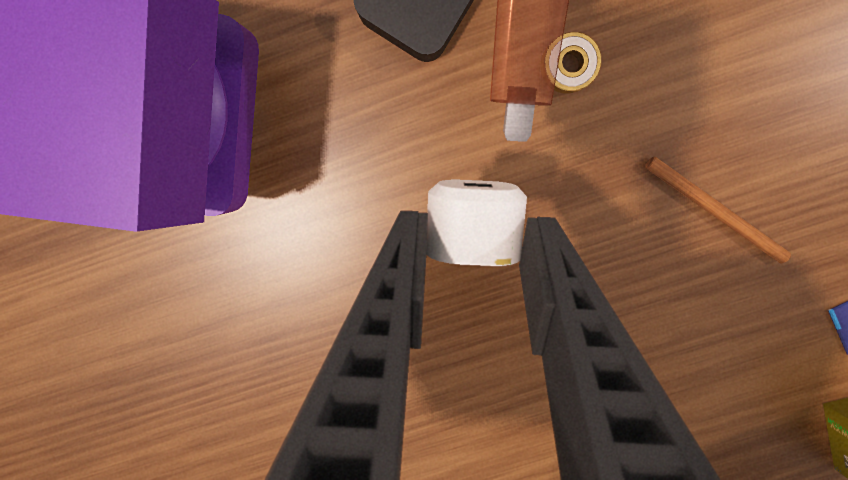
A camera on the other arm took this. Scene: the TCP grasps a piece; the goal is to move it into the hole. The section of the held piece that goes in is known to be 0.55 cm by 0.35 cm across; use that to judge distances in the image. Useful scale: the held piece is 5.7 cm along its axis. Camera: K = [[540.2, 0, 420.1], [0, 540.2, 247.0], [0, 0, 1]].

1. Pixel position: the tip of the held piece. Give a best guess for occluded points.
(515, 140)

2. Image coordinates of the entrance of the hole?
(477, 185)

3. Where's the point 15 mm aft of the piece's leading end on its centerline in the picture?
(524, 66)

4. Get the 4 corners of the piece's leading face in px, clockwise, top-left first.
(505, 138), (524, 139), (526, 141), (507, 140)

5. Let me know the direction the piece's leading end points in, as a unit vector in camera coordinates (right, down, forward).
[-0.06, 0.93, 0.37]

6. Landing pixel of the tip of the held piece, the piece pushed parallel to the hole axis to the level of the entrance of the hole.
(511, 186)

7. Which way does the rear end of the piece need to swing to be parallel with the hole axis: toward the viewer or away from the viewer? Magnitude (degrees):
Away, 5 degrees

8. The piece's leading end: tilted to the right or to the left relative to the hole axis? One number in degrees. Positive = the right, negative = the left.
-2

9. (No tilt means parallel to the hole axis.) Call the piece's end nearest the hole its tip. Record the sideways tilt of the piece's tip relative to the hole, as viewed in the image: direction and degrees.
Left, 2°
